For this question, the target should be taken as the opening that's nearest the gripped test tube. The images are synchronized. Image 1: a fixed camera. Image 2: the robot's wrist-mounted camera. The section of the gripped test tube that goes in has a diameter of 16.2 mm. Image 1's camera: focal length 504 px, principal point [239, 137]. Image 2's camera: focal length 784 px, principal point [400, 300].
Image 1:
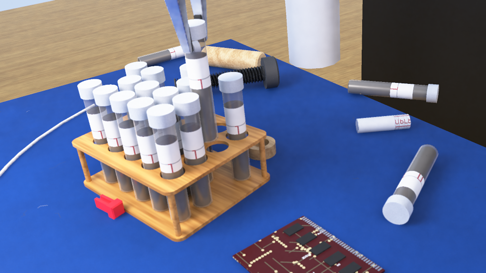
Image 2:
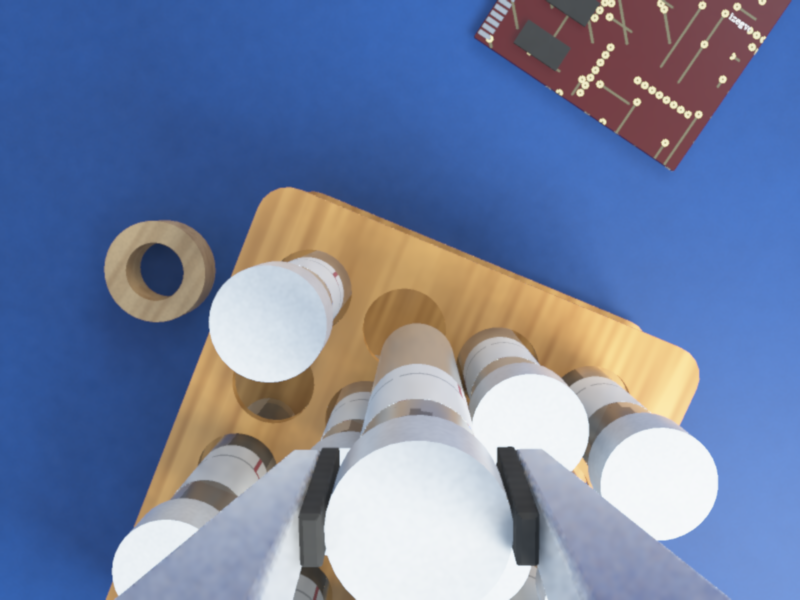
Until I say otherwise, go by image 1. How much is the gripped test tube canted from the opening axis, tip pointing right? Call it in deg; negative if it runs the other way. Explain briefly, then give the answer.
Tip at [208, 138]
50 mm back along its center line: [199, 80]
If it were straight, that would be at [199, 80]
The difference has a component of 0.0 px right
At about 1.33 px/mm, that's 0.0 / 1.33 = 0.0 mm
Its tail end leans asin(0.0 / 50) = 0° that way
Answer: 0

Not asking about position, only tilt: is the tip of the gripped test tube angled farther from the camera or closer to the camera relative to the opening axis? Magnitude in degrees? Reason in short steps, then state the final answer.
Tip at [208, 138]
50 mm back along its center line: [199, 80]
If it were straight, that would be at [199, 80]
The difference has a component of 0.0 px closer to the camera
At about 0.49 px/mm, that's 0.0 / 0.49 = 0.0 mm
Its tail end leans asin(0.0 / 50) = 0° that way
Answer: 0°

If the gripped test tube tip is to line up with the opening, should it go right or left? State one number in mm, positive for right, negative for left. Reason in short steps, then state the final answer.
Tip at [208, 138], opening at [217, 146]
Gap along the axis ≈ 8.3 mm
Pushed straight in, it lands at [209, 147]
Its miss has a component of 7.4 px left
Scale that way ≈ 1.24 px/mm
Offset = 7.4 / 1.24 = 6.0 mm
Answer: 6.0
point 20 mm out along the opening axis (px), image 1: [214, 124]
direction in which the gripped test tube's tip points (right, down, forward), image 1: [0.10, 0.88, 0.47]
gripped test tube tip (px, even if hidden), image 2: [416, 358]
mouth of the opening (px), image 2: [404, 329]
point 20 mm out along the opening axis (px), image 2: [402, 344]
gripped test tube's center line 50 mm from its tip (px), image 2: [417, 418]
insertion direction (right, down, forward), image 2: [0.02, -0.12, 0.99]
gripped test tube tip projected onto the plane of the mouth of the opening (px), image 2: [416, 352]

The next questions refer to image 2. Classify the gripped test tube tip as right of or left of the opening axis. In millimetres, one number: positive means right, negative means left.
3.0

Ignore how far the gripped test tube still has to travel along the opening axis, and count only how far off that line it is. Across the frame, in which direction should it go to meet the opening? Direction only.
left
